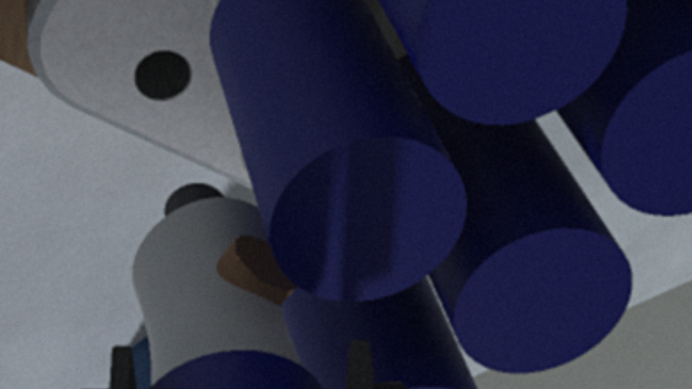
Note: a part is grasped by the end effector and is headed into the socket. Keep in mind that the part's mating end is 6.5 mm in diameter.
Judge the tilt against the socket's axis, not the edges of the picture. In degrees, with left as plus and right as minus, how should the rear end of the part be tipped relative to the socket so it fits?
-2°
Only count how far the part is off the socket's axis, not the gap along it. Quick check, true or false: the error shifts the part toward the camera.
True
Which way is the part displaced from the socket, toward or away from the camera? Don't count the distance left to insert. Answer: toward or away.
toward
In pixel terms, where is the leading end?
[195, 207]
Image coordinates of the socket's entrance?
[163, 75]
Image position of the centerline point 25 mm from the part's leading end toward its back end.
[223, 373]
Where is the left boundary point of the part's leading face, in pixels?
[164, 214]
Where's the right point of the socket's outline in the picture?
[190, 69]
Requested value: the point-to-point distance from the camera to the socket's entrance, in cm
16.0 cm
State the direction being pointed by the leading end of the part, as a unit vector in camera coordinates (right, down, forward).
[-0.14, -0.59, 0.80]
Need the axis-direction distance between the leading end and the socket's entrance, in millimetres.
30 mm
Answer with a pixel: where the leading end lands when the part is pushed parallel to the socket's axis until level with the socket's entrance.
[161, 64]
